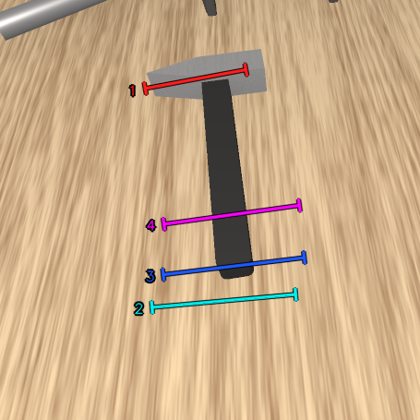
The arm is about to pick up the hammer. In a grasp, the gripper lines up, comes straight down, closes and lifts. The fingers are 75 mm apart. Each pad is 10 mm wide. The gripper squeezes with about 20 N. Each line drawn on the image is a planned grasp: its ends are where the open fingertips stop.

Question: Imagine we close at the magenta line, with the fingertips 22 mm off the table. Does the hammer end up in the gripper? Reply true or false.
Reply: false
